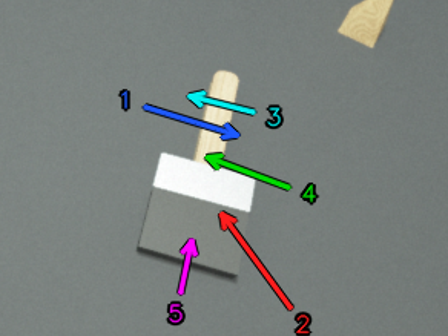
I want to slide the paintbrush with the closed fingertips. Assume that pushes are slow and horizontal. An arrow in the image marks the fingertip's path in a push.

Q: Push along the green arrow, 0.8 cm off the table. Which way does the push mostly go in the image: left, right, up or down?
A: left

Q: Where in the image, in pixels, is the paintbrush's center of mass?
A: (202, 183)

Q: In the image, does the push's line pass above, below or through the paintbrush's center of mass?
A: Above it

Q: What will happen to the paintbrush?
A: It slides, and turns counterclockwise by about 25° (seen from above).
